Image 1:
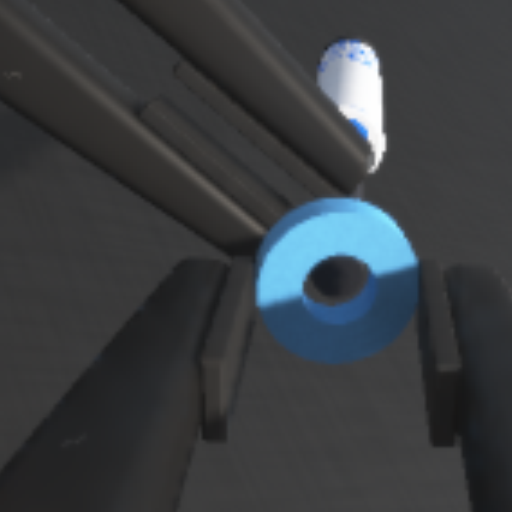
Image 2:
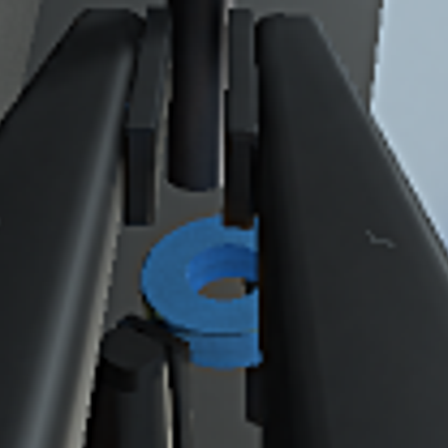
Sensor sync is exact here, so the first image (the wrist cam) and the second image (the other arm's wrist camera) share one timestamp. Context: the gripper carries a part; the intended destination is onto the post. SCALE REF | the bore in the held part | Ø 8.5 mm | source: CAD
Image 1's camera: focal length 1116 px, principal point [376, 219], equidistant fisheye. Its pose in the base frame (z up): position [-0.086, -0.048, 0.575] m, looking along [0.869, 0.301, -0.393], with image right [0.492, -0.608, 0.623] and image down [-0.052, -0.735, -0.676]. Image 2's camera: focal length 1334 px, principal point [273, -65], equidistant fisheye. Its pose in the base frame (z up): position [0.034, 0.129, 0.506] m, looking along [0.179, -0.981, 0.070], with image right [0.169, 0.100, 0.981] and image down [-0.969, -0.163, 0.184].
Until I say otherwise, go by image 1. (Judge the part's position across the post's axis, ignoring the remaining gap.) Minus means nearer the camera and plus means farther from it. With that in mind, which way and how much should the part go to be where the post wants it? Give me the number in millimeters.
+4 mm
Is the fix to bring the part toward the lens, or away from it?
Away from the lens, 4 mm.
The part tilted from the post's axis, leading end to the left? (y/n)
yes
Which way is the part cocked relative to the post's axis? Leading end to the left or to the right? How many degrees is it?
left, 9.6°
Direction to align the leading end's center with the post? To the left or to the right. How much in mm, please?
0 mm
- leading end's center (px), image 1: [333, 272]
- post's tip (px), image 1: [336, 274]
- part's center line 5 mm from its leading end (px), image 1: [339, 289]
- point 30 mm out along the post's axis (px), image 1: [329, 387]
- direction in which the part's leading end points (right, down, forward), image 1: [-0.18, -0.34, 0.92]
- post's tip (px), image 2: [196, 174]
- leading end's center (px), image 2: [226, 271]
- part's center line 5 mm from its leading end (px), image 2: [230, 303]
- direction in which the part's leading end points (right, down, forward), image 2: [-0.05, -0.86, -0.51]
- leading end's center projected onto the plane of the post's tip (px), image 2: [229, 191]
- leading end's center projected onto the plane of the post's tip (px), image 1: [335, 240]
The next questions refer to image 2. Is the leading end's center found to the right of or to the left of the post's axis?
right
